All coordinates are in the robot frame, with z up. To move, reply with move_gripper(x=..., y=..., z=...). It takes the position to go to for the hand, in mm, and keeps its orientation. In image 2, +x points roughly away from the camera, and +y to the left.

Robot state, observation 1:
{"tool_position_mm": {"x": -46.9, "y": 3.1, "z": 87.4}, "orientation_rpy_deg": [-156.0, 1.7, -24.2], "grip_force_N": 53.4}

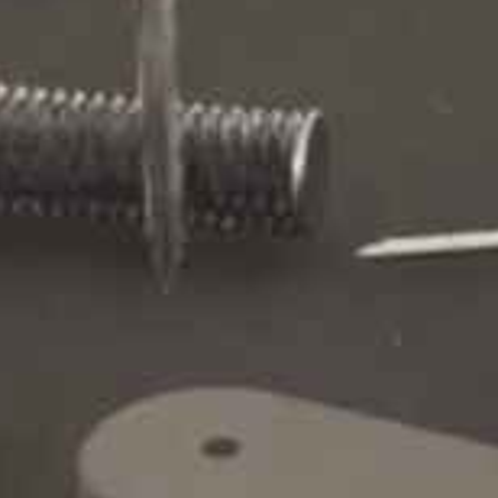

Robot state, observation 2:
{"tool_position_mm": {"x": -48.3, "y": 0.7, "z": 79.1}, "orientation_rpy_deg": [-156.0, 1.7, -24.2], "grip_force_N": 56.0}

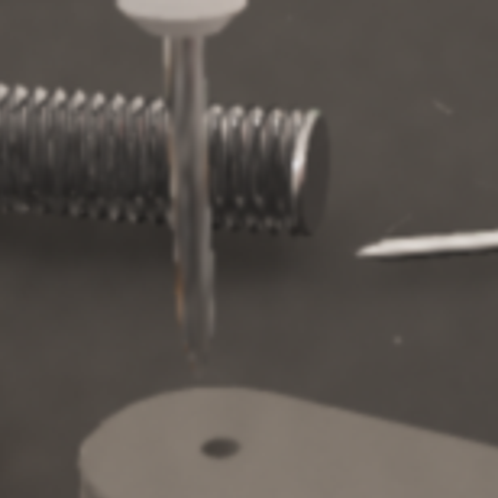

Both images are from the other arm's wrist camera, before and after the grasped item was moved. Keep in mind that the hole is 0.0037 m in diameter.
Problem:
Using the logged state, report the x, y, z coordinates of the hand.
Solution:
{"x": -48.3, "y": 0.7, "z": 79.1}
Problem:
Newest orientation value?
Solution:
[-156.0, 1.7, -24.2]
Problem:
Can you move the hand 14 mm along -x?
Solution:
move_gripper(x=-62.3, y=0.7, z=79.1)
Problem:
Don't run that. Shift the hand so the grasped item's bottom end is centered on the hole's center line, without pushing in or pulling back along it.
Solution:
move_gripper(x=-48.9, y=-1.1, z=79.1)
